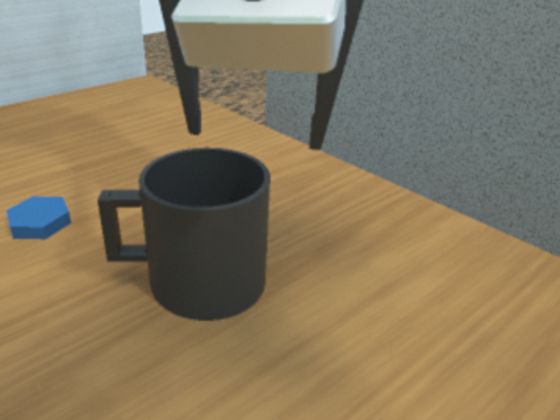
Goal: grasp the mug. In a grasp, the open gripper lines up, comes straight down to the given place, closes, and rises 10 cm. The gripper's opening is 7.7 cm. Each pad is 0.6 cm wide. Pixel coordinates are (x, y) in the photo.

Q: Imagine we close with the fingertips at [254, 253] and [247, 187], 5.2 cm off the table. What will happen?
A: It slips out as the fingers close.
